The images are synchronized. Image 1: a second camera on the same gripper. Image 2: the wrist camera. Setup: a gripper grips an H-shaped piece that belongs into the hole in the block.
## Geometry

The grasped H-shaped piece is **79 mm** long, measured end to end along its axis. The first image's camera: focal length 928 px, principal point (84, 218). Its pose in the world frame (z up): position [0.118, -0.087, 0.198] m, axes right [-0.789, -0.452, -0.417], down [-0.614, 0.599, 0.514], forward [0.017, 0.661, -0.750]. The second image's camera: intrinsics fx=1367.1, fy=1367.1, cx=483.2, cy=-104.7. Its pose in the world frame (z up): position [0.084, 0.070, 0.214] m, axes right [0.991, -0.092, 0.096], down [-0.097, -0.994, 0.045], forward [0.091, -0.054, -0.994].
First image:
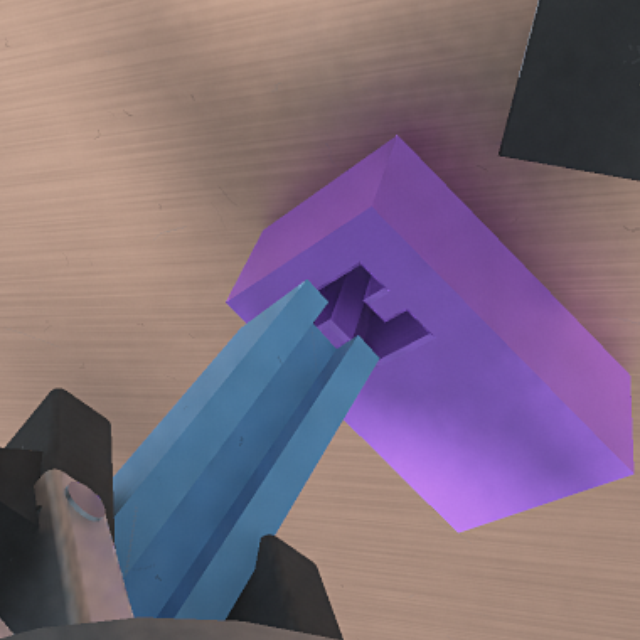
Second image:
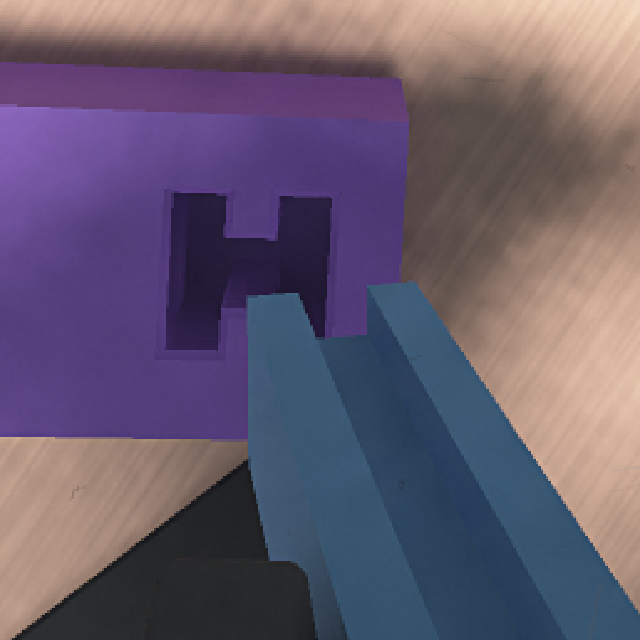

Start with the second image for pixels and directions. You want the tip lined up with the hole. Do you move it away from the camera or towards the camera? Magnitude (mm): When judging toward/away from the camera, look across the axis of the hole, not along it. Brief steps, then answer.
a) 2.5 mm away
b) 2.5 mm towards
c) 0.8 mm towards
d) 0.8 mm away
The second image: tip at (332, 370), hole at (248, 275)
The first image: tip at (308, 341), hole at (356, 323)
Let g be the gap along the axis, d the offset away from the second image's camera, and s the offset to the right in the second image
s ≈ 10.5 mm
In the second image it looks 7.6 mm out along the axis: 0.32 g + 0.94 d - 0.09 s = 7.6
In the first image it looks 5.6 mm out along the axis: 0.63 g - 0.61 d - 0.48 s = 5.6
Solving: g = 19.3 mm, d = 2.5 mm
So: b
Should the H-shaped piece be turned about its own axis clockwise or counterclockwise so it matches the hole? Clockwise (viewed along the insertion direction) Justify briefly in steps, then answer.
Across its tip, its midline runs from (247, 379) to (414, 361)
Matched to the hole, that would run from (247, 374) to (414, 366)
So it's rolled about 4° counterclockwise
So: clockwise
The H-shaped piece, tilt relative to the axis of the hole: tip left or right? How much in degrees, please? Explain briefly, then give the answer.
Tip at (332, 370)
30 mm back along its center line: (389, 509)
If it were straight, that would be at (327, 512)
The difference has a component of 62.0 px right
At about 12.09 px/mm, that's 62.0 / 12.09 = 5.1 mm
Its back end leans asin(5.1 / 30) = 10° that way, so its tip points left
So: 10° left
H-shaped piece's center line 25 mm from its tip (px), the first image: (250, 421)
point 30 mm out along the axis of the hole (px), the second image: (224, 376)
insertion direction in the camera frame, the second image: [-0.10, -0.05, 0.99]
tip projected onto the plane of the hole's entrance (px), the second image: (334, 306)
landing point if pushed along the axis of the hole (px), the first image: (332, 278)
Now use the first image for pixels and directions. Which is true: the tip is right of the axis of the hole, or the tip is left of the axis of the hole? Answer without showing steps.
left
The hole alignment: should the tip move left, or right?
right
